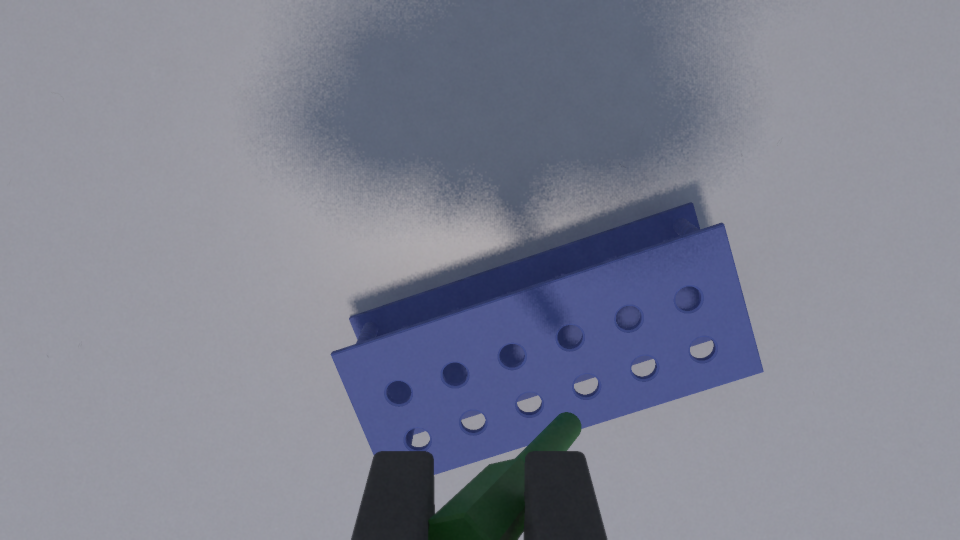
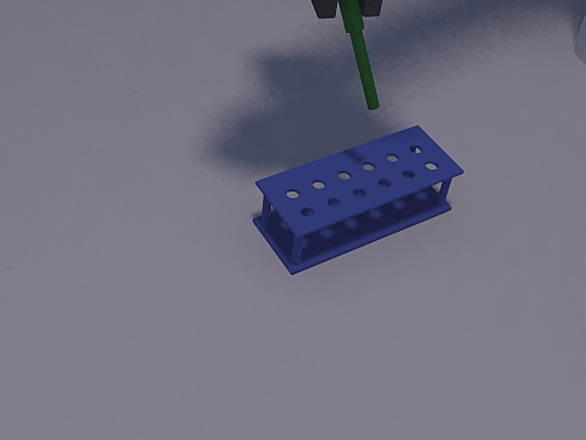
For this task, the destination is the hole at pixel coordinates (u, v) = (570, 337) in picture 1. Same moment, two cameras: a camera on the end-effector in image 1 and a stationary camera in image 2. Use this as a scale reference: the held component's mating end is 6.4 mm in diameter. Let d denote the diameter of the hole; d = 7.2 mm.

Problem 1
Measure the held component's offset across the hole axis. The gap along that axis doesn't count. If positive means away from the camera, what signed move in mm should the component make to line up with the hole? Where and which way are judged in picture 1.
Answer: -1.7 mm
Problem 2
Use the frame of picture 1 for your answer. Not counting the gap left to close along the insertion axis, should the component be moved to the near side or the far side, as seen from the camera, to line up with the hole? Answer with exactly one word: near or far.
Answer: near
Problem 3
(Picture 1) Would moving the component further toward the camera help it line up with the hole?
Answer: Yes
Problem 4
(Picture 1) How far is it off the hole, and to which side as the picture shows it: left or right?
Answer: 6.7 mm to the left
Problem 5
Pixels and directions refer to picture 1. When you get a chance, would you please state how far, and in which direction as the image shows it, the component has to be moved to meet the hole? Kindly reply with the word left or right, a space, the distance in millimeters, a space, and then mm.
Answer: right 6.7 mm
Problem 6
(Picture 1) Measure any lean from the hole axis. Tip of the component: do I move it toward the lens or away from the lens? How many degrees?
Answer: Toward the lens, 18°
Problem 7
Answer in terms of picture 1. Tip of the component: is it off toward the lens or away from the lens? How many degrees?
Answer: Away from the lens, 18°
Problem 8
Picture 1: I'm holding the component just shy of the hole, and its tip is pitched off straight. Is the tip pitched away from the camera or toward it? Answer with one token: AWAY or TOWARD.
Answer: AWAY
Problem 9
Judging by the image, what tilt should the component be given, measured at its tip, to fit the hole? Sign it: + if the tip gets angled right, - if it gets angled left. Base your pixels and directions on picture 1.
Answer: -13°
